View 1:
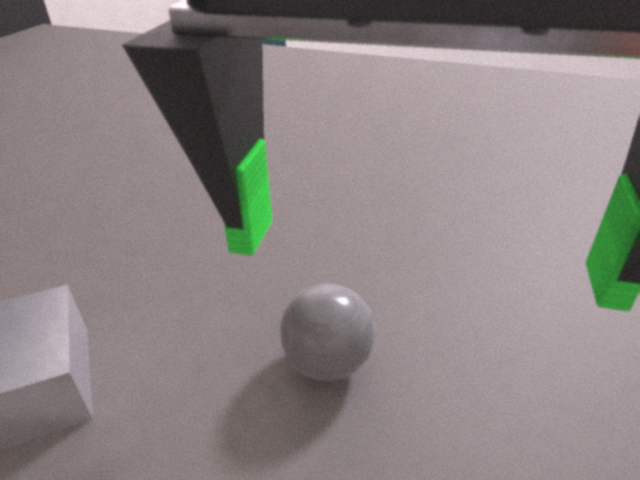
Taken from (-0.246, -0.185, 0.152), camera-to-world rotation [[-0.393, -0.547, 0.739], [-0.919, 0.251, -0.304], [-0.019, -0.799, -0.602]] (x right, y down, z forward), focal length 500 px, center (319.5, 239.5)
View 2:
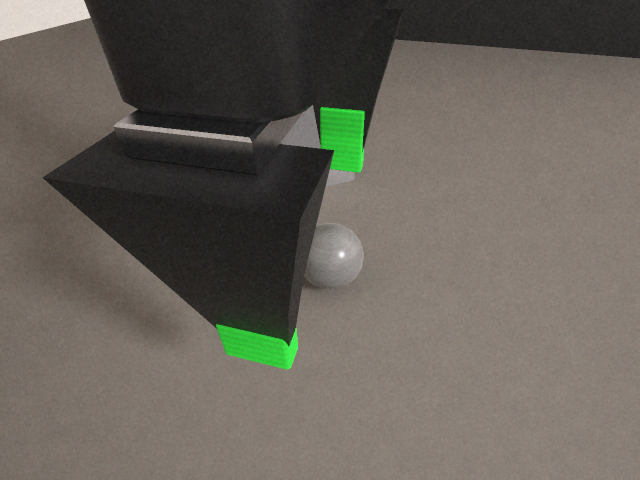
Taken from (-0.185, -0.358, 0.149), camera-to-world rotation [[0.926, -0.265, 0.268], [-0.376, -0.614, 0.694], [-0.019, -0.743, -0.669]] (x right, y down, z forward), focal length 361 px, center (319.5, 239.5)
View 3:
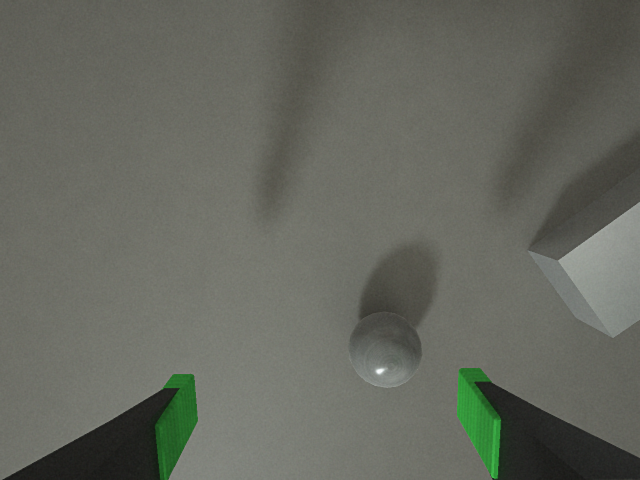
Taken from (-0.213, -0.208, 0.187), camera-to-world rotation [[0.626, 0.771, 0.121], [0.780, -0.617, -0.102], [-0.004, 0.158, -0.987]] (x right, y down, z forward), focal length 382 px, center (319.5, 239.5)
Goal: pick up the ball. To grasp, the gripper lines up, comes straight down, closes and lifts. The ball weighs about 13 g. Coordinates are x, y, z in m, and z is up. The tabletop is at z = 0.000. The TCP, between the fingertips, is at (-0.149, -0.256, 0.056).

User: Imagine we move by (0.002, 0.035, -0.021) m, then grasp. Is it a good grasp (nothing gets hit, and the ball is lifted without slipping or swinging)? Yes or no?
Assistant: No
